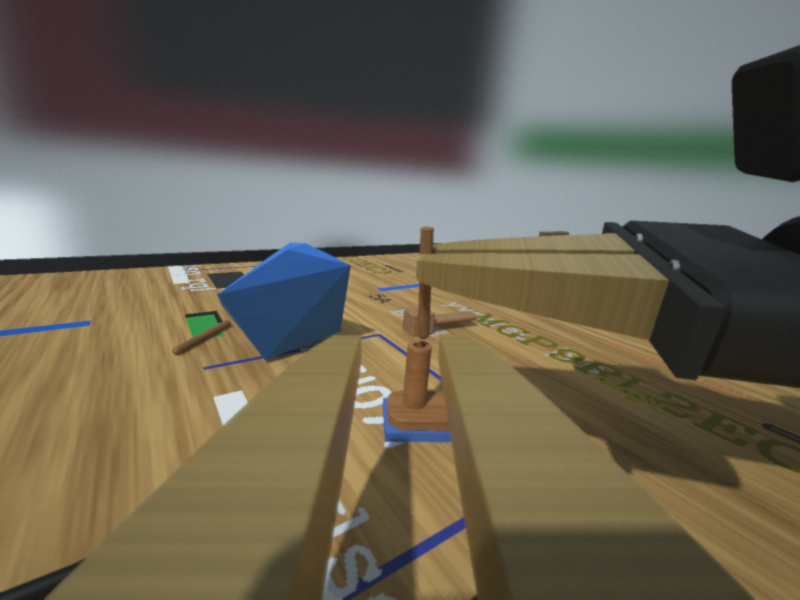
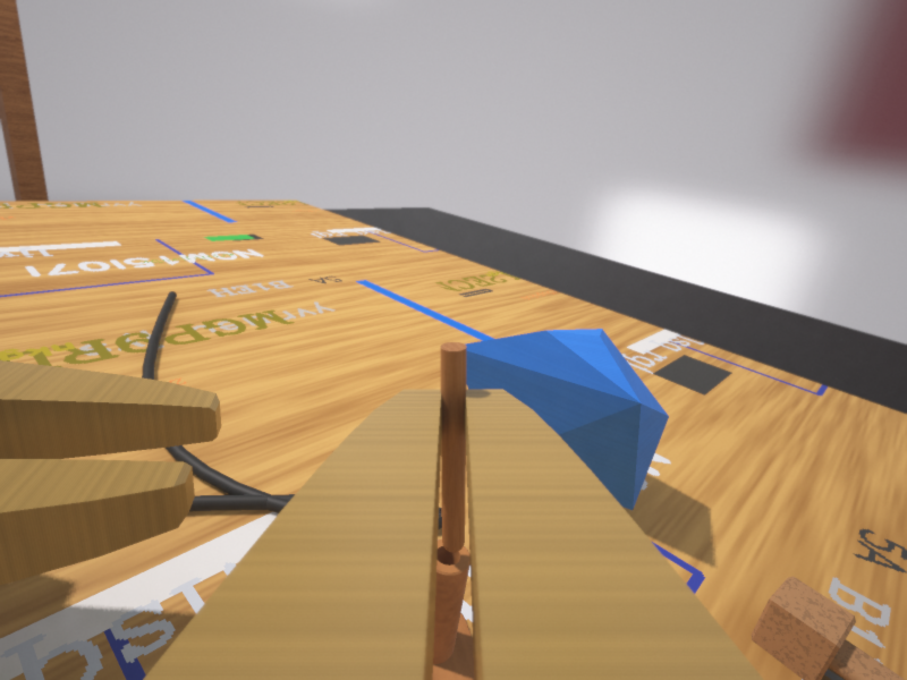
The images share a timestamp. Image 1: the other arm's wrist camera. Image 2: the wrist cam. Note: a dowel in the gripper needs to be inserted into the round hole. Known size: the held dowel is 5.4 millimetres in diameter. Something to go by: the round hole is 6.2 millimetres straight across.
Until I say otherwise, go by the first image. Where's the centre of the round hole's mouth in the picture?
[419, 345]
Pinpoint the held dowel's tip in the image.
[423, 338]
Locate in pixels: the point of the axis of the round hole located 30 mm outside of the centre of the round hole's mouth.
[426, 283]
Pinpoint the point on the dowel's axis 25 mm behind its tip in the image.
[425, 288]
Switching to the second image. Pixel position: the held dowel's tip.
[453, 549]
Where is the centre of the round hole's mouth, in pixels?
[447, 555]
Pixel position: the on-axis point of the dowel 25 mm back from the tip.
[453, 459]
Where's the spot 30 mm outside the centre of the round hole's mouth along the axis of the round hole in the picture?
[465, 452]
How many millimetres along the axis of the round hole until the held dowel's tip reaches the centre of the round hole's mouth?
3 mm
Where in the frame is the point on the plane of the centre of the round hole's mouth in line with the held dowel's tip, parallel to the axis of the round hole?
[451, 559]
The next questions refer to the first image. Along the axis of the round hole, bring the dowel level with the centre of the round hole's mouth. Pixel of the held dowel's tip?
[422, 344]
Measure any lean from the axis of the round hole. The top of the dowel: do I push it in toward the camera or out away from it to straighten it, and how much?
Out away from the camera, 7 degrees
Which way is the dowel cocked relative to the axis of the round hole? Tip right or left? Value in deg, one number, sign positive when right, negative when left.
3
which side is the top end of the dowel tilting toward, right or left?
left
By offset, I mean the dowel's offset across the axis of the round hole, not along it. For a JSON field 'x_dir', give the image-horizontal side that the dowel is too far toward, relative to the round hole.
right
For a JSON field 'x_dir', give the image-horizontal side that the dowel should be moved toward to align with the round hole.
left
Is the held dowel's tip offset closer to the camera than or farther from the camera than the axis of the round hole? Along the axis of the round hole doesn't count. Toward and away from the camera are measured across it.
Farther
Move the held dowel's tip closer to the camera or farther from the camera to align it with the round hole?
Closer
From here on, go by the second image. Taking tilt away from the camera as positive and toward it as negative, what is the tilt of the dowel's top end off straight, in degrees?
+2°
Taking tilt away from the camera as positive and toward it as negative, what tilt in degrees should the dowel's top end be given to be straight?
-2°
